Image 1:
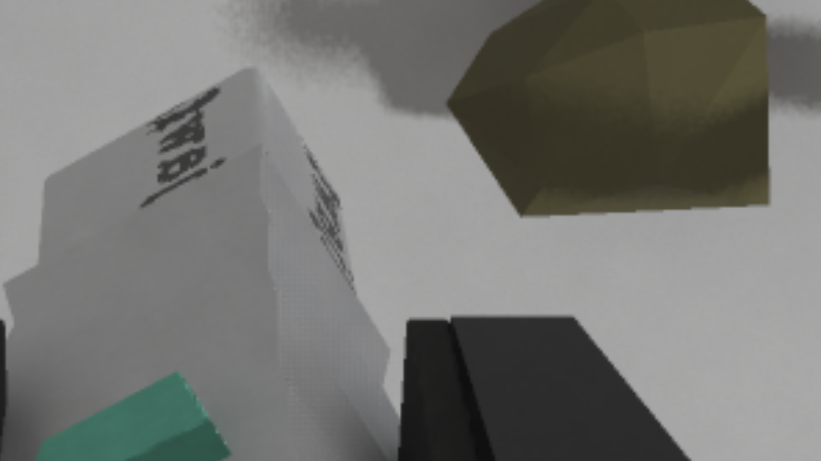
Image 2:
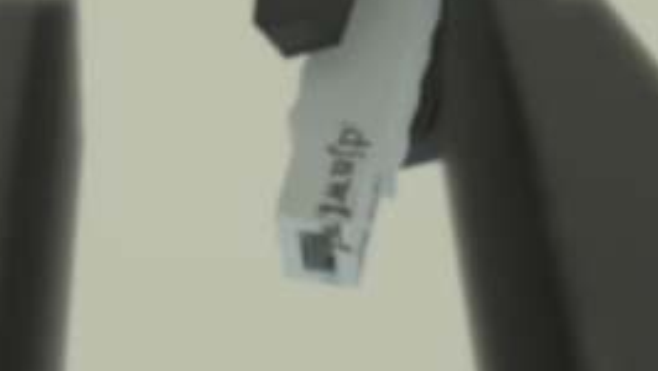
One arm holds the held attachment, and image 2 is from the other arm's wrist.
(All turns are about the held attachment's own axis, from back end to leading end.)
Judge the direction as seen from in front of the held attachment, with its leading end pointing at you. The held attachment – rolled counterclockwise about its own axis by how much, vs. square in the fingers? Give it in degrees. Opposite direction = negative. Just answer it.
-31
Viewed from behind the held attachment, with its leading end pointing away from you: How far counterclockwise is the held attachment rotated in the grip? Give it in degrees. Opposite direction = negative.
31
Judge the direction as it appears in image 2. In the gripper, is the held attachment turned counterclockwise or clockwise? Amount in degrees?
Clockwise, 31°
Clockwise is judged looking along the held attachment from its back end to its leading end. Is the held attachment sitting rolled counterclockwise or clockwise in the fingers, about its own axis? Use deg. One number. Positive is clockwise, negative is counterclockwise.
-31
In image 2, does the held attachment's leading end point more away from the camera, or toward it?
Toward
